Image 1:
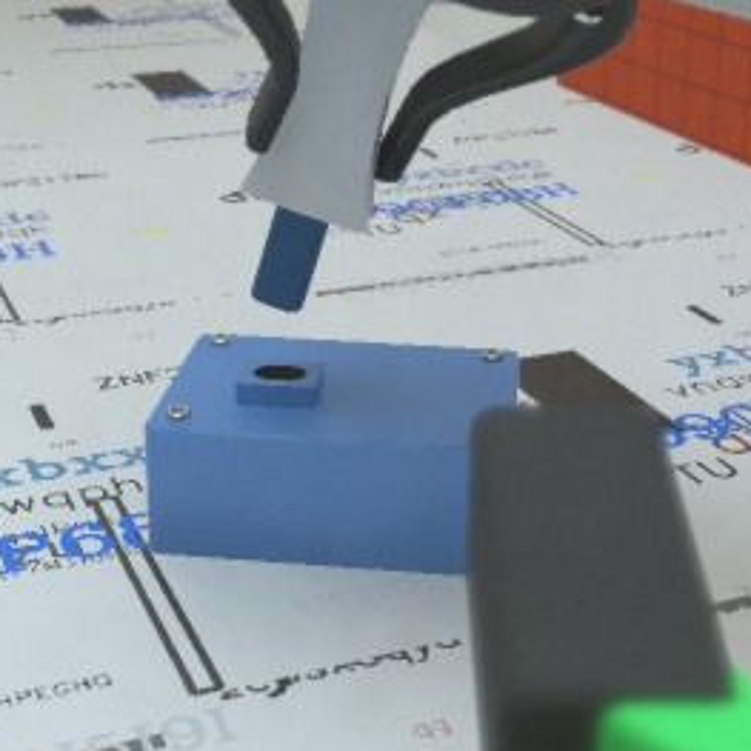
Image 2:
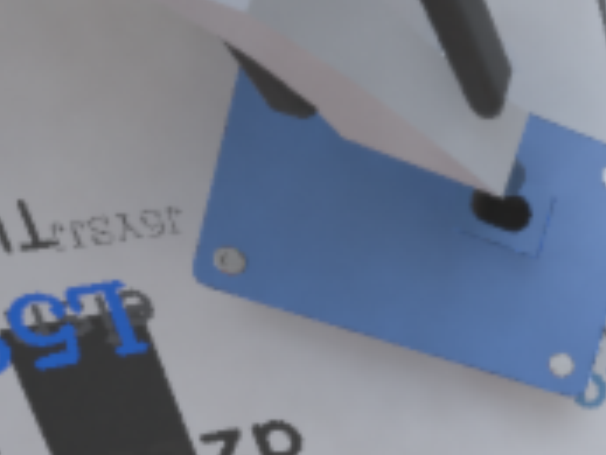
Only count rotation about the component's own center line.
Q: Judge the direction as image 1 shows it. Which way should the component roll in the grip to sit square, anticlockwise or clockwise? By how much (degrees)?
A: anticlockwise, 20 deg
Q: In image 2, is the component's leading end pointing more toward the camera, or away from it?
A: away
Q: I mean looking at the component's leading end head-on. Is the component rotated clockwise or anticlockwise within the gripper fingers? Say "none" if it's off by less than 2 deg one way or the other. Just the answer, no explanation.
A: anticlockwise
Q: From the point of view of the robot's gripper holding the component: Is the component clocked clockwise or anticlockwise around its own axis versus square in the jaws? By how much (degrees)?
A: clockwise, 20 deg
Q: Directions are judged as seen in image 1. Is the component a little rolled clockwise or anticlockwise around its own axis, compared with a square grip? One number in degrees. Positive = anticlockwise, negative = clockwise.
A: -20
